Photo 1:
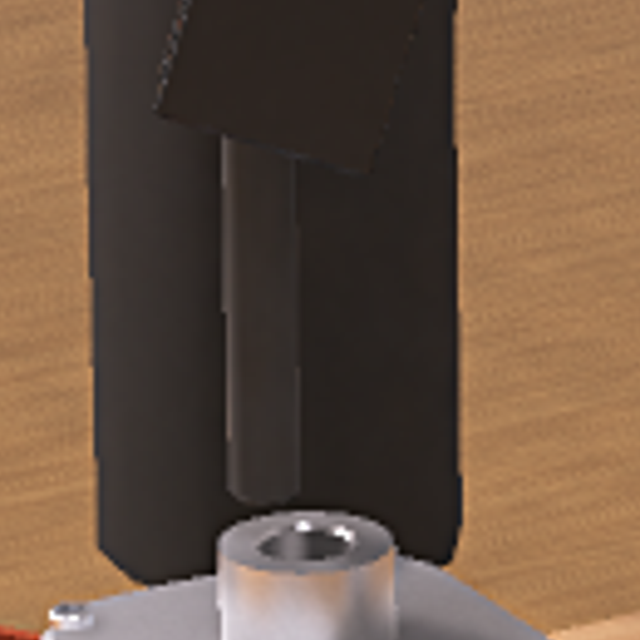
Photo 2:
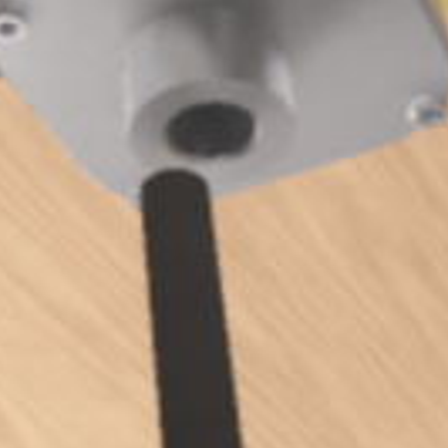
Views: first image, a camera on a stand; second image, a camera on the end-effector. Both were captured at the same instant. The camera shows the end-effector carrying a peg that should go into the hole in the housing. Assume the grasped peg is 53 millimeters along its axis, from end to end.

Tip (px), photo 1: (265, 494)
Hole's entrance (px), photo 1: (305, 542)
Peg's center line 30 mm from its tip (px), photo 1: (259, 207)
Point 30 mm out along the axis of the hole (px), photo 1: (296, 254)
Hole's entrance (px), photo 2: (211, 133)
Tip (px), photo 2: (173, 185)
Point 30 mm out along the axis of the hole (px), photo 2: (247, 402)
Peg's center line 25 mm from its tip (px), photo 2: (197, 409)
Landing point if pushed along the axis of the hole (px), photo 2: (170, 157)
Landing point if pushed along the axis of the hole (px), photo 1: (266, 528)
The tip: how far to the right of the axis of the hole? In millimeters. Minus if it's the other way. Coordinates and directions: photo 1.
-3.9
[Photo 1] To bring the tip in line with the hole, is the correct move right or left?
Right
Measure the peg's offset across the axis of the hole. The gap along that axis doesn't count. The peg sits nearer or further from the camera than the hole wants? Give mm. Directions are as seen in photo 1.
Further, 4.1 mm.
